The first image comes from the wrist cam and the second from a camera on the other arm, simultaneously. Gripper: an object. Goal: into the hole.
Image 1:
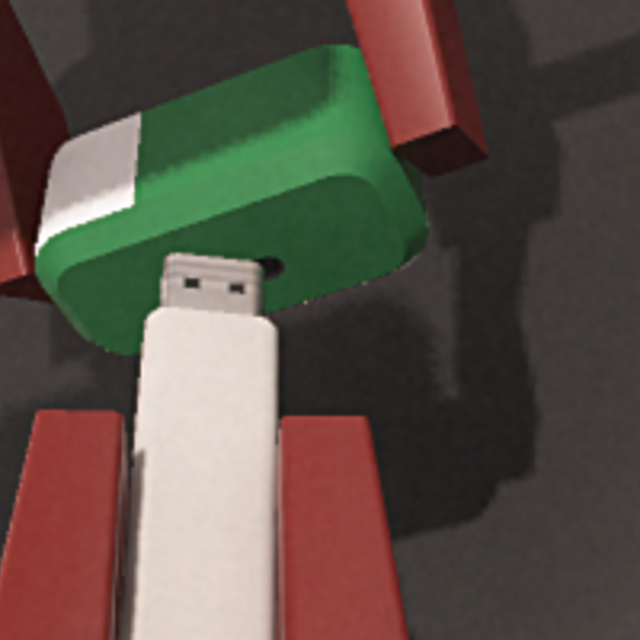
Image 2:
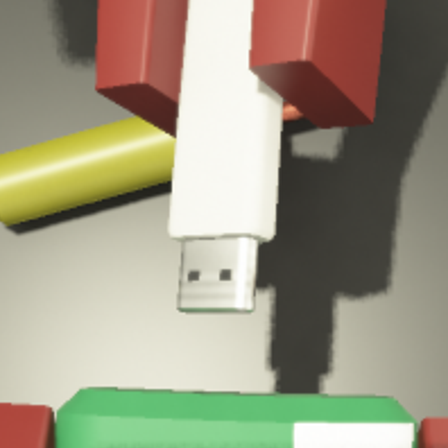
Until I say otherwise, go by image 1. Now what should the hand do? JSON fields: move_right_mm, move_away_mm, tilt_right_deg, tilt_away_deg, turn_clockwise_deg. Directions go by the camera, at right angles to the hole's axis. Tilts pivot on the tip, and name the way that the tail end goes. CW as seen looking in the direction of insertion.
{"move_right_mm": 2.3, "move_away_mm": 9.0, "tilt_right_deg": 1, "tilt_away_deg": -4, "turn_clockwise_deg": -33}

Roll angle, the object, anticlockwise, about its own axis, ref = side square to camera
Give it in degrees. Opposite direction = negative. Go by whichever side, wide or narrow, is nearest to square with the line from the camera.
-6

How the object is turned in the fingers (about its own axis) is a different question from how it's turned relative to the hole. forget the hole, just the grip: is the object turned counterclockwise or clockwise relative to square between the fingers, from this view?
clockwise

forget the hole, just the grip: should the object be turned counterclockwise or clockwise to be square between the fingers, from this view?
counterclockwise
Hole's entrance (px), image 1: (239, 277)
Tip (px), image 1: (213, 265)
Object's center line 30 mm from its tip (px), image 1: (198, 587)
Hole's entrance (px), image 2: (232, 393)
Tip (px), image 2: (214, 312)
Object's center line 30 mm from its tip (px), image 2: (237, 17)
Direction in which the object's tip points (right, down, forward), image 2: [-0.07, 0.98, -0.19]
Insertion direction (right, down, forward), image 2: [-0.03, 0.99, -0.14]
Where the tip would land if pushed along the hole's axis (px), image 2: (211, 395)
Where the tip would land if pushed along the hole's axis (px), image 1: (215, 203)

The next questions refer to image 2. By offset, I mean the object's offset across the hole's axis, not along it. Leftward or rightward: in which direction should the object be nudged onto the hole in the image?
Rightward

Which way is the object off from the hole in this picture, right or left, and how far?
Left, 2.1 mm
